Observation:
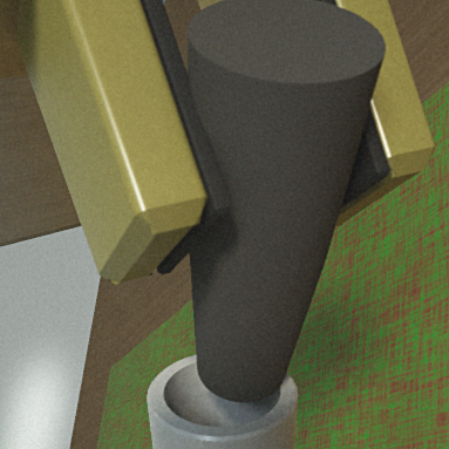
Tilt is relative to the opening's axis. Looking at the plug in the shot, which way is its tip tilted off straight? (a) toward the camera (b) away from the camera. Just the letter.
b
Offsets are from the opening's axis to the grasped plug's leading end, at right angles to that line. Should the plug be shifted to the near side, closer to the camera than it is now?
Yes
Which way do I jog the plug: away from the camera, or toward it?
toward
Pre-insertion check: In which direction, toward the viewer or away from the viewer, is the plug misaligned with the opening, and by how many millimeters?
Away from the viewer, 2.4 mm
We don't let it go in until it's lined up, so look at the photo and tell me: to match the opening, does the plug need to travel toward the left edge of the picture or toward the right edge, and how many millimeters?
Toward the left edge, 2.6 mm
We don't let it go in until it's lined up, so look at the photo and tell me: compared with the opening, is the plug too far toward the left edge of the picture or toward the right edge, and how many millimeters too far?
Toward the right edge, 2.6 mm
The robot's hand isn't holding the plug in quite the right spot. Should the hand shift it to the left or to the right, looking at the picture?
It should shift it to the left.
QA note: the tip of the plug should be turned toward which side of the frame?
Right
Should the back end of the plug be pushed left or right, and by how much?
Left, 5°
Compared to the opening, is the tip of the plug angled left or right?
Left.
